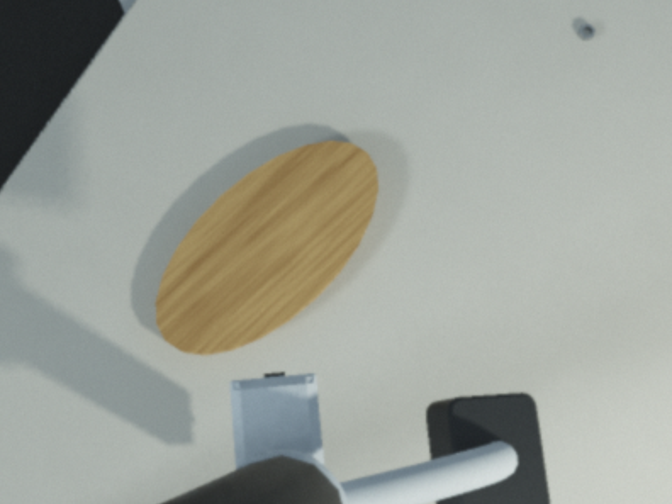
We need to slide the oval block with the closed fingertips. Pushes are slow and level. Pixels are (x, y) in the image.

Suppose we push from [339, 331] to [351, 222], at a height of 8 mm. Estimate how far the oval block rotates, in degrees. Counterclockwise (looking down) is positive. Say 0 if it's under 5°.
17
